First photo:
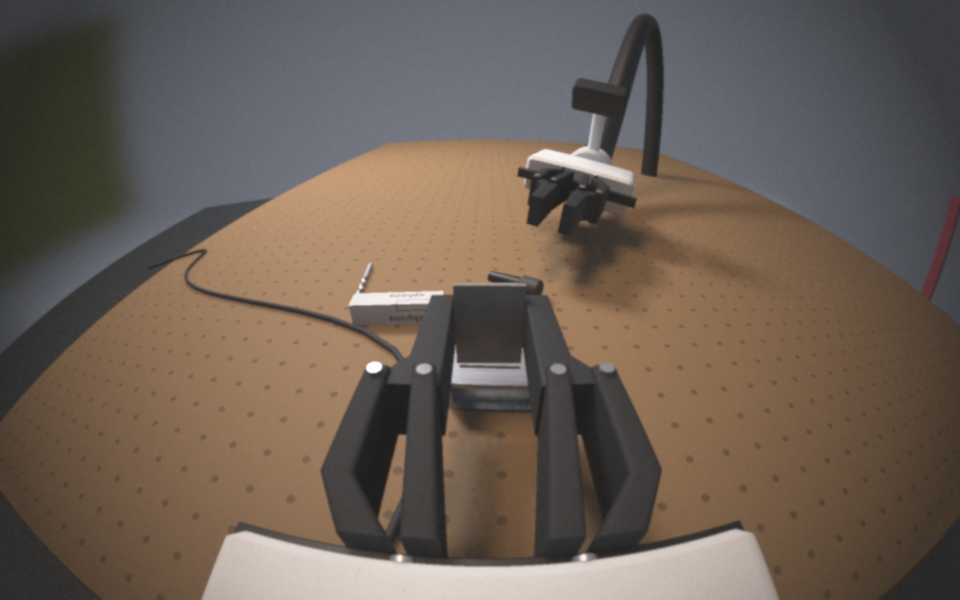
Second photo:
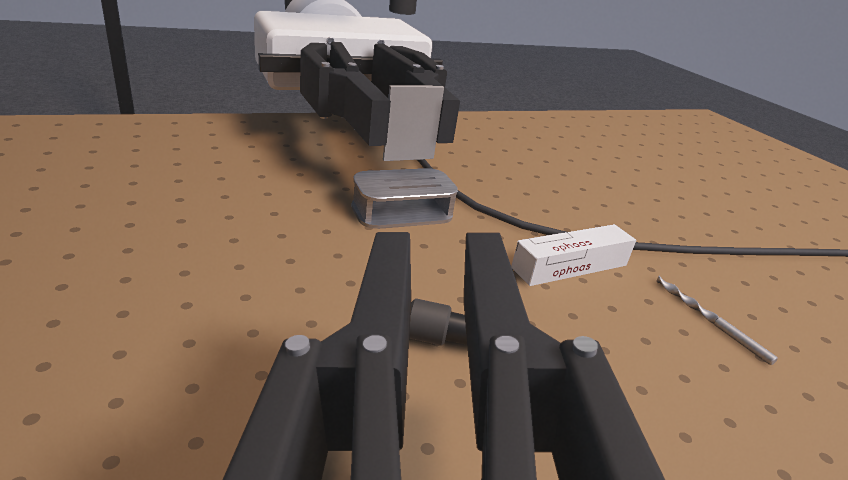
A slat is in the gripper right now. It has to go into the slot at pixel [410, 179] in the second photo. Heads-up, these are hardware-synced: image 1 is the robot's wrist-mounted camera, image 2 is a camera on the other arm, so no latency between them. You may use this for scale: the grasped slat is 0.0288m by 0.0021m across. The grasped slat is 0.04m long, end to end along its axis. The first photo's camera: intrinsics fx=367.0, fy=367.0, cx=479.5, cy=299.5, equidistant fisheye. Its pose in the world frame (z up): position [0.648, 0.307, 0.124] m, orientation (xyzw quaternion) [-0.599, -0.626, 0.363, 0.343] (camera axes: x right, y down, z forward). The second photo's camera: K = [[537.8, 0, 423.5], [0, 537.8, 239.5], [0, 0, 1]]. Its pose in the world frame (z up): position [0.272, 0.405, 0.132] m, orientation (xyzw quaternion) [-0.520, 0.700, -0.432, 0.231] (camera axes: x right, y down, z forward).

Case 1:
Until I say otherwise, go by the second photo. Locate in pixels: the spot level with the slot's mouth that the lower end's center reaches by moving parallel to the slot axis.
[406, 173]
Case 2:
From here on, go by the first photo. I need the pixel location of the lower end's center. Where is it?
[488, 362]
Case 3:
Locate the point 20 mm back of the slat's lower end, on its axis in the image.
[489, 325]
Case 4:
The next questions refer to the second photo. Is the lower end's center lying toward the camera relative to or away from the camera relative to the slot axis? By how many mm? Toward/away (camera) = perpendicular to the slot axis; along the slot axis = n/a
6.3 mm away
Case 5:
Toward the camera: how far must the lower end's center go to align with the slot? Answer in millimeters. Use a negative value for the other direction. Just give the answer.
6.3
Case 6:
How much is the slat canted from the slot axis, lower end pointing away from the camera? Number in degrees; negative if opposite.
0
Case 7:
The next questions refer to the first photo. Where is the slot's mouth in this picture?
[489, 367]
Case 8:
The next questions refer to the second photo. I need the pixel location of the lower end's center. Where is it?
[408, 159]
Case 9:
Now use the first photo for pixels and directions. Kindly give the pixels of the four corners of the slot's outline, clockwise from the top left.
[459, 364], [520, 365], [520, 369], [459, 367]
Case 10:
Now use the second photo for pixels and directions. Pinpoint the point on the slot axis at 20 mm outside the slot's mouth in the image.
[414, 144]
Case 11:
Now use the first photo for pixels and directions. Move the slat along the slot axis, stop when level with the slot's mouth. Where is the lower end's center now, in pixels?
[488, 376]
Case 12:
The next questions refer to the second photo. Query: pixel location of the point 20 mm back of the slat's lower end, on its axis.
[412, 123]
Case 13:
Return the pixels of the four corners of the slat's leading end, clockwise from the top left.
[382, 159], [432, 157], [433, 158], [383, 161]
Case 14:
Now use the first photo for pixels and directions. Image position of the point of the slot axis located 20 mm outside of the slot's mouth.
[490, 333]
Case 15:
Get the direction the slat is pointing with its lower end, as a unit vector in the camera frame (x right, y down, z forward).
[0.00, 0.87, 0.50]
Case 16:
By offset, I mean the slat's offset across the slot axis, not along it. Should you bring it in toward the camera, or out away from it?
Out away from it
